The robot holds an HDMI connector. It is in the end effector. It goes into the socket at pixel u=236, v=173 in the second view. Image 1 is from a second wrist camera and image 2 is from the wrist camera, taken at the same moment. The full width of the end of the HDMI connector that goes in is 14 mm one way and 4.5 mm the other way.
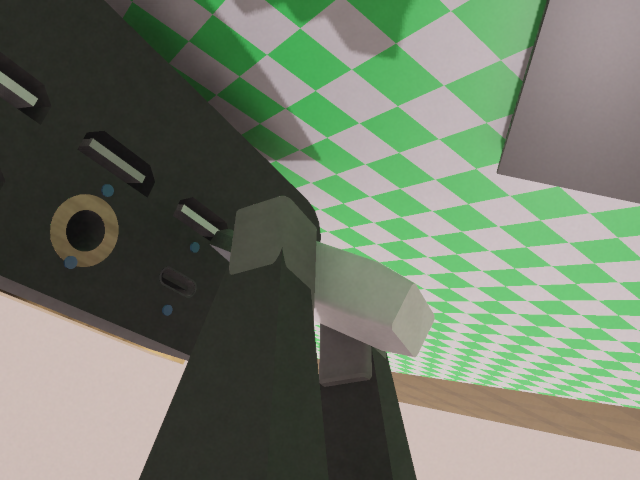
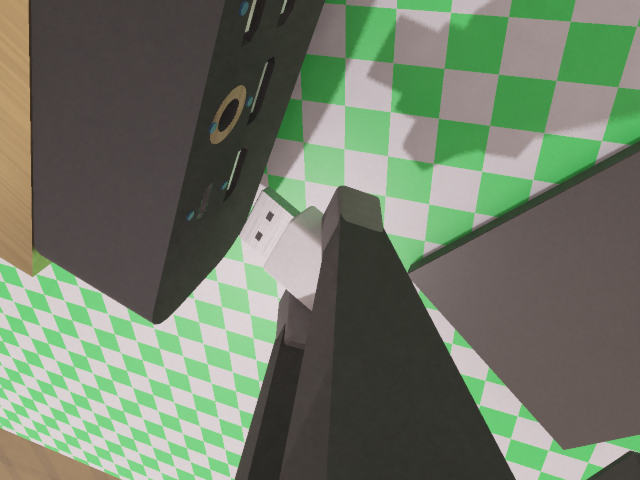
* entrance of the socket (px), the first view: [205, 222]
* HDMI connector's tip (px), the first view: [235, 251]
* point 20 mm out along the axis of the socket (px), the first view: [284, 228]
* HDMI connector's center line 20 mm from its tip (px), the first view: [319, 284]
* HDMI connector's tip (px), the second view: [255, 209]
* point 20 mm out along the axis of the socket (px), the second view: [314, 218]
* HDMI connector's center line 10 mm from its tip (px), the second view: [290, 239]
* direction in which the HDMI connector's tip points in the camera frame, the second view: [-0.76, -0.64, 0.14]
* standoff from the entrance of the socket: 8.1 mm
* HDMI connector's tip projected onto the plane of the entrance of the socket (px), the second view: [223, 191]
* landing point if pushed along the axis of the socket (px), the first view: [205, 247]
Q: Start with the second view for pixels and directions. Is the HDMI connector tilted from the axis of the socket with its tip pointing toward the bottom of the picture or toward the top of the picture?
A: up
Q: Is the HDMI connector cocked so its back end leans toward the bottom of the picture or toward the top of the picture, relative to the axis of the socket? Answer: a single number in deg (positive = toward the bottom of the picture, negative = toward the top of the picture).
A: 10
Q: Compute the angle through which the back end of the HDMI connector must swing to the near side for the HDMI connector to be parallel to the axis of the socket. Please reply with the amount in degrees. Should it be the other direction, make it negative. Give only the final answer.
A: -4
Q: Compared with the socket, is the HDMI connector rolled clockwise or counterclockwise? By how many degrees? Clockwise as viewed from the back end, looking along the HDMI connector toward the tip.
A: clockwise, 4 degrees
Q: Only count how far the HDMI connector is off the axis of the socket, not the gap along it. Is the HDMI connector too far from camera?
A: No
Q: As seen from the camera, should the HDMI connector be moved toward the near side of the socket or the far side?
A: far
